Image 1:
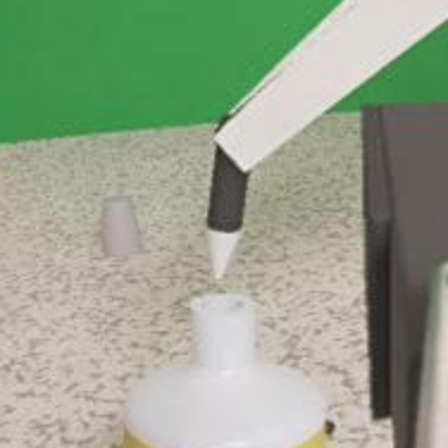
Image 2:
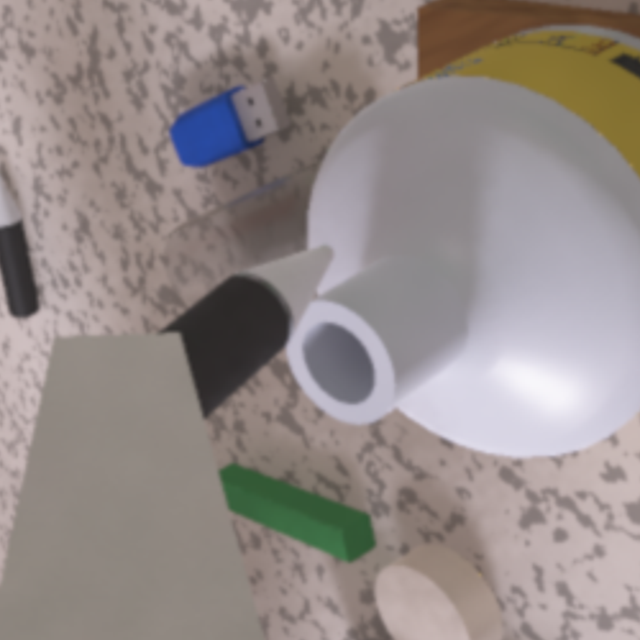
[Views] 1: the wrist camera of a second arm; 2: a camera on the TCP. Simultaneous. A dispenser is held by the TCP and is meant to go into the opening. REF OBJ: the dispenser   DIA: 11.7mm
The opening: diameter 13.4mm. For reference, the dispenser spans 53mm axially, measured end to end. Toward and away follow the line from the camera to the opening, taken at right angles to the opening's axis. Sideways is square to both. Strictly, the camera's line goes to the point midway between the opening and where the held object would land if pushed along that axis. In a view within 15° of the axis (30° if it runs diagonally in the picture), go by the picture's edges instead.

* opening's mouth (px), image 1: (222, 304)
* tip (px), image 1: (217, 277)
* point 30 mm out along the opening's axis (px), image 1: (221, 209)
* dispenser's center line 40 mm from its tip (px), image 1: (232, 159)
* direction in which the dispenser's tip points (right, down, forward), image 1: [-0.15, 0.94, 0.29]
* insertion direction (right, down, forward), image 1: [-0.03, 0.97, 0.25]
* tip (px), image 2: (327, 252)
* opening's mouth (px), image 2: (338, 363)
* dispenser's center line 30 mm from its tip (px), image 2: (196, 363)
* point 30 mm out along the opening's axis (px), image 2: (196, 456)
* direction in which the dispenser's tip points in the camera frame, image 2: [0.66, -0.49, 0.57]
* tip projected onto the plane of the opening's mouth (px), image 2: (338, 245)
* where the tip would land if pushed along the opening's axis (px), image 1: (217, 285)
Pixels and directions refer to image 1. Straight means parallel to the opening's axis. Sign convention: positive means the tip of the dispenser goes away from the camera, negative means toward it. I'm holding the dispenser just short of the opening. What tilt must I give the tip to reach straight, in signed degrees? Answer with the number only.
-3
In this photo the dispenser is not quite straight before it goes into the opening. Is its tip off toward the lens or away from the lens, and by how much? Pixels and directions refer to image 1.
Away from the lens, 3°
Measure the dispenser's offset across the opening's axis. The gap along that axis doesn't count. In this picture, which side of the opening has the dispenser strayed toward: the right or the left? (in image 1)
It has strayed toward the left.
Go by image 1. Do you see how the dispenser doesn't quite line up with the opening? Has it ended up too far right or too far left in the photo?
It's ended up too far left.
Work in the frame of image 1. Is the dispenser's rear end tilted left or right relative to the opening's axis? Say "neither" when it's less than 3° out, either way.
right
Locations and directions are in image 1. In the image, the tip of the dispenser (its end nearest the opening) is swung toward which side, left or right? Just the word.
left
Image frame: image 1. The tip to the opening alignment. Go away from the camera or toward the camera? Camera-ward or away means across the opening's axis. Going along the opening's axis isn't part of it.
toward
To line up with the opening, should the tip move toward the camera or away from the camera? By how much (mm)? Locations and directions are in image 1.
toward, 19 mm
